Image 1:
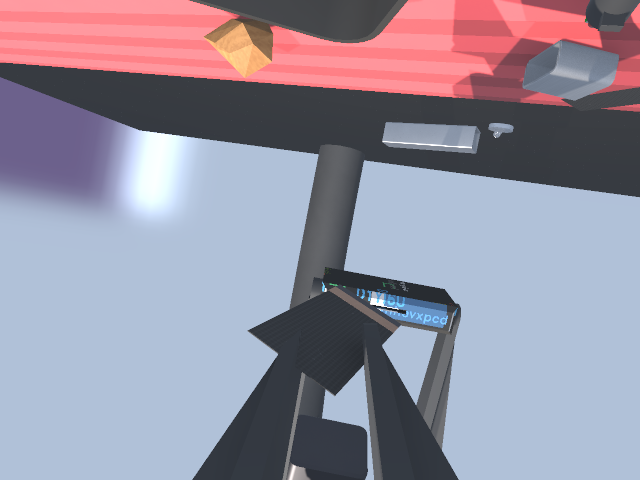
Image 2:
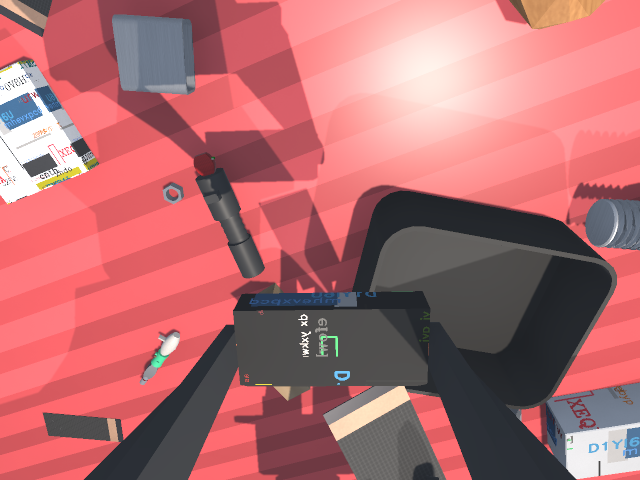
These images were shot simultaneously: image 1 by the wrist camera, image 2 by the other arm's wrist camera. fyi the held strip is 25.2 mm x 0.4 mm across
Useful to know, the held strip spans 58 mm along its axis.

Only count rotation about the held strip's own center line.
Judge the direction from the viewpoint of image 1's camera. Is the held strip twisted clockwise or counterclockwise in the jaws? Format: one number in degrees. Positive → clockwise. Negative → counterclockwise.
29

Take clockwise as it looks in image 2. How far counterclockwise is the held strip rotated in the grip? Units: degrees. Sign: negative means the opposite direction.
29

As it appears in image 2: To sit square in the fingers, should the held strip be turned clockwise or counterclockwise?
Clockwise

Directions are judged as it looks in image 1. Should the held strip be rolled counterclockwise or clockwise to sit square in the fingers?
Counterclockwise
